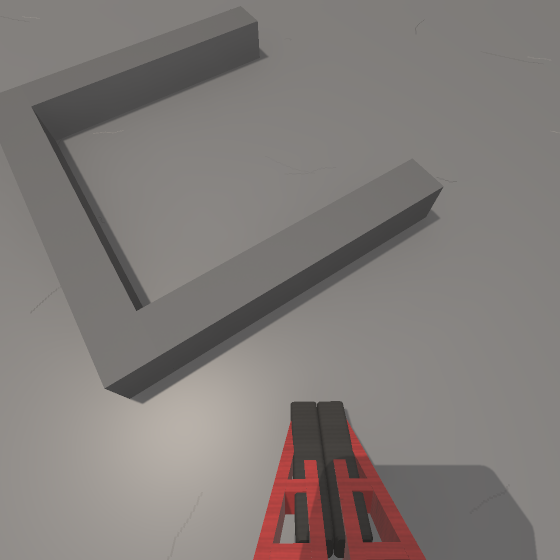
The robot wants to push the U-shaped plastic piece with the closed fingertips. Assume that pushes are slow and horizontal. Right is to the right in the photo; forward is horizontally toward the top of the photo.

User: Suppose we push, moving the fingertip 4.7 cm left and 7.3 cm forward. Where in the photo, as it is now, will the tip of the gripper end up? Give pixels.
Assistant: (186, 213)

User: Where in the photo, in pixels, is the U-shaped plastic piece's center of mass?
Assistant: (161, 173)

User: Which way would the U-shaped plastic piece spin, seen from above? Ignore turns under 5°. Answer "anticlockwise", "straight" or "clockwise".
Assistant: straight
